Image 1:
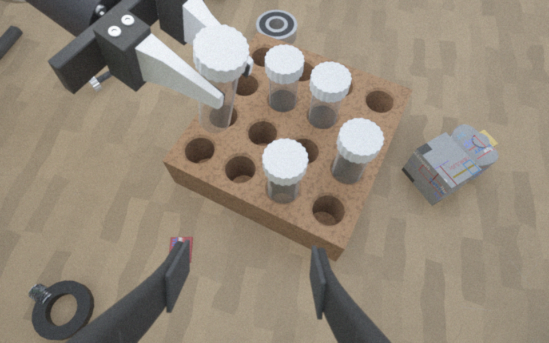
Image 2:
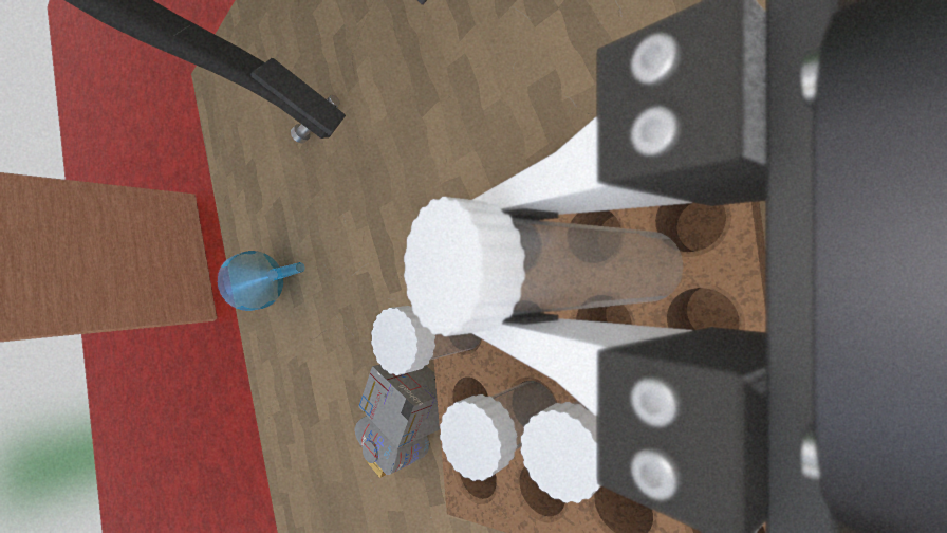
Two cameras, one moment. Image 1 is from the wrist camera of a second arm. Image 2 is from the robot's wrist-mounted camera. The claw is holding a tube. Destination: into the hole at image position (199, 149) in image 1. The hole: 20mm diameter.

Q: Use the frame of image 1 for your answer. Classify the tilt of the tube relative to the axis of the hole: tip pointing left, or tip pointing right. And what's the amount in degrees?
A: left, 8 degrees
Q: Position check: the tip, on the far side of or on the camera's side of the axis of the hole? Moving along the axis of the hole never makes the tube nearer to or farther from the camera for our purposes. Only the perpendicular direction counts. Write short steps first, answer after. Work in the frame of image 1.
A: Image 1: tip at (214, 119), hole at (199, 149)
Image 2: tip at (649, 266), hole at (688, 219)
Let g be the gap along the axis, d the offset away from image 1's camera, and s the offset to the right in image 1
s ≈ 14.8 mm
In image 1 it looks 14.1 mm out along the axis: 0.53 g + 0.84 d - 0.05 s = 14.1
In image 2 it looks 3.5 mm out along the axis: 0.21 g - 0.95 d + 0.21 s = 3.5
Solving: g = 21.2 mm, d = 4.3 mm
=> far side
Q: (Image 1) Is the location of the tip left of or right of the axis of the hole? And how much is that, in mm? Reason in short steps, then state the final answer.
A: Tip at (214, 119), hole at (199, 149)
Gap along the axis ≈ 20.9 mm
Pushed straight in, it lands at (219, 137)
Its miss has a component of 22.3 px right
Scale that way ≈ 1.5 px/mm
Offset = 22.3 / 1.5 = 14.9 mm
=> right, 14.9 mm
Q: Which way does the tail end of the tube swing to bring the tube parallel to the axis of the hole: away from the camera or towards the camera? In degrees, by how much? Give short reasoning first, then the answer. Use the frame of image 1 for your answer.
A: Tip at (214, 119)
50 mm back along its center line: (219, 74)
If it were straight, that would be at (199, 61)
The difference has a component of 14.9 px towards the camera
At about 1.54 px/mm, that's 14.9 / 1.54 = 9.7 mm
Its tail end leans asin(9.7 / 50) = 11° that way, so its tip points away from the camera
=> away, 11 degrees
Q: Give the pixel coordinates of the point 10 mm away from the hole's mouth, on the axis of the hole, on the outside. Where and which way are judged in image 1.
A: (196, 141)
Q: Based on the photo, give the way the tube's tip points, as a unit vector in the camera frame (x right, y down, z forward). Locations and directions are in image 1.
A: [-0.20, 0.31, 0.93]
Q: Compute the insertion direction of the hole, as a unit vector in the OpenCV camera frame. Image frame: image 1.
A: [0.00, 0.44, 0.90]
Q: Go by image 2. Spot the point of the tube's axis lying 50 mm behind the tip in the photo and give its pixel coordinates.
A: (522, 266)
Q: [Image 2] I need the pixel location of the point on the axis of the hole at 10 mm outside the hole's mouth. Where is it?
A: (680, 216)
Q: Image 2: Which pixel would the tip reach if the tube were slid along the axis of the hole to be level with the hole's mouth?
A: (668, 266)
